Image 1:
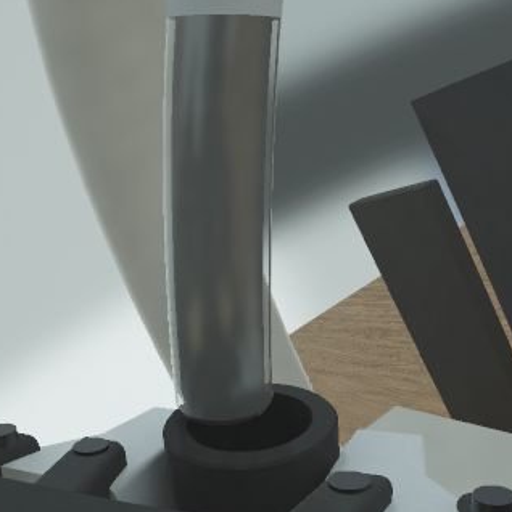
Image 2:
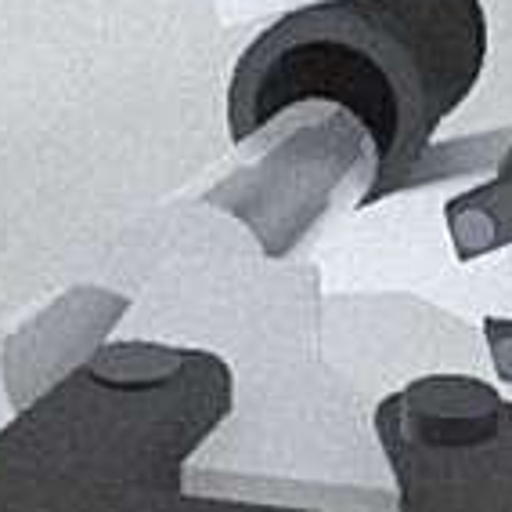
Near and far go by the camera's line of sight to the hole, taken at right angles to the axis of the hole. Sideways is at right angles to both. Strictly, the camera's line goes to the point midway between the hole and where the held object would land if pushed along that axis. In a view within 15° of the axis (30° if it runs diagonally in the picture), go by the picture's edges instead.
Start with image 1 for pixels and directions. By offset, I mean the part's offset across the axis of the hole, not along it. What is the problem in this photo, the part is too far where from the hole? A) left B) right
A
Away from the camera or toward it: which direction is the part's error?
Away from the camera.
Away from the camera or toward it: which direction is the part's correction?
Toward the camera.
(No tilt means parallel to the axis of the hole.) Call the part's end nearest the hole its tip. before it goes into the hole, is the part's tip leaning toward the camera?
no
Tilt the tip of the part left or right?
Right
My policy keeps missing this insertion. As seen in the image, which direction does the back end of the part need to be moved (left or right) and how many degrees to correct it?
Left, 3 degrees
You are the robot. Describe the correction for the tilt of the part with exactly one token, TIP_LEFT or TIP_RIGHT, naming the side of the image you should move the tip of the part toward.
TIP_RIGHT
